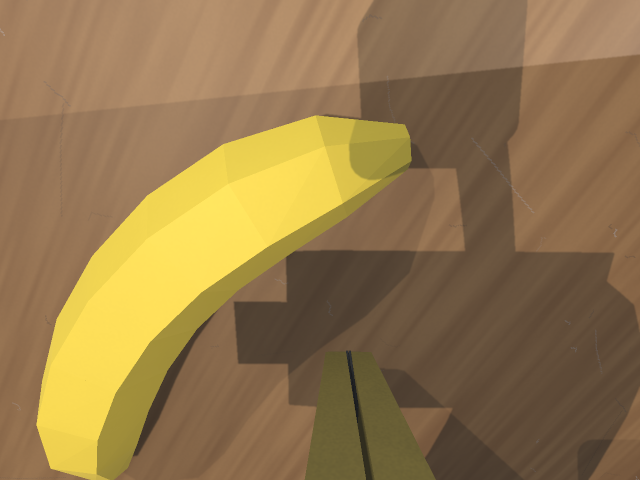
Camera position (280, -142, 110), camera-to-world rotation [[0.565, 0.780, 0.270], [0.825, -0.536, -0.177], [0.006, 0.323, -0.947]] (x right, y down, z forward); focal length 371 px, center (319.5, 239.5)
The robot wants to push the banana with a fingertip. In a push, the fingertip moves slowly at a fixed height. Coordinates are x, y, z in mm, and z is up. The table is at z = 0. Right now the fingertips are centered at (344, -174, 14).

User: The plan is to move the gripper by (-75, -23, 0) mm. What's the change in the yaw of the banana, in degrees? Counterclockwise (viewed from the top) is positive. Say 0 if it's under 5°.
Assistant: 37

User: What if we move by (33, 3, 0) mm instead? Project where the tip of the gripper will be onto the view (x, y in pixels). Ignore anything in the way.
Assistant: (410, 423)

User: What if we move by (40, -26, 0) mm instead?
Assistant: (348, 474)
